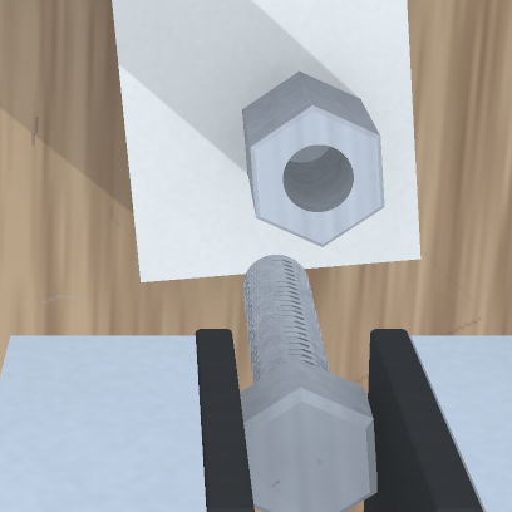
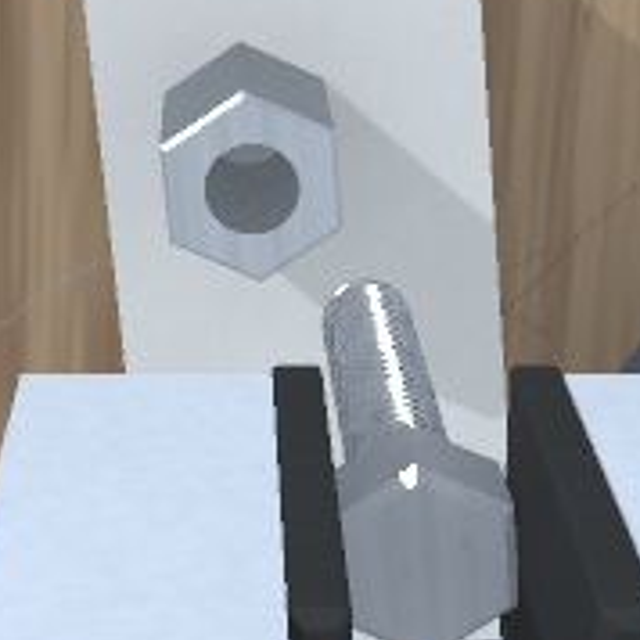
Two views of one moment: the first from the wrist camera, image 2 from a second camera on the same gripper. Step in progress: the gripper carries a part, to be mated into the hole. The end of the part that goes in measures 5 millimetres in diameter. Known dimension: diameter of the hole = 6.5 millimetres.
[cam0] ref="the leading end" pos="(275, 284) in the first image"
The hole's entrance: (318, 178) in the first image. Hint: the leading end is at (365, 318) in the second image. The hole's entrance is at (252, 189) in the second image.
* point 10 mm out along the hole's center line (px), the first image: (331, 217)
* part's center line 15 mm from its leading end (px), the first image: (292, 379)
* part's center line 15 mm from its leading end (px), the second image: (396, 451)
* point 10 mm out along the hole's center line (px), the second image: (255, 244)
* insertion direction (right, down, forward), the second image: [-0.01, -0.21, 0.98]
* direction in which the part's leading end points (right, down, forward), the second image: [-0.02, -0.21, 0.98]
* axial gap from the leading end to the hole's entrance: 22.6 mm
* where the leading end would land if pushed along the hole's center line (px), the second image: (336, 180)
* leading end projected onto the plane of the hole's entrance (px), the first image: (255, 184)
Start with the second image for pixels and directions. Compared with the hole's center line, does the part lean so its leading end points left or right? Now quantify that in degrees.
0.5° left
